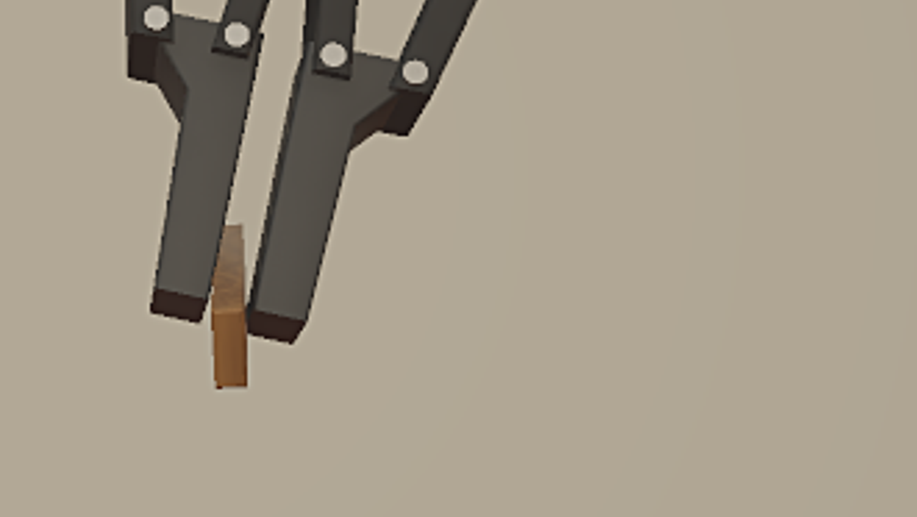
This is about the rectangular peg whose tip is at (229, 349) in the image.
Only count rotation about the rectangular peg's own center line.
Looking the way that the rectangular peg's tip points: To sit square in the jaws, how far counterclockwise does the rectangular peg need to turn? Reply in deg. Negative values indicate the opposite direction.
15

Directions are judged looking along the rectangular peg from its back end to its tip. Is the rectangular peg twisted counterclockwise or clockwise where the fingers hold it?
Clockwise

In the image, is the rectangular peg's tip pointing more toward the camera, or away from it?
Toward

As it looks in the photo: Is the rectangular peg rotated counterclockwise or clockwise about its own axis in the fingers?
Counterclockwise
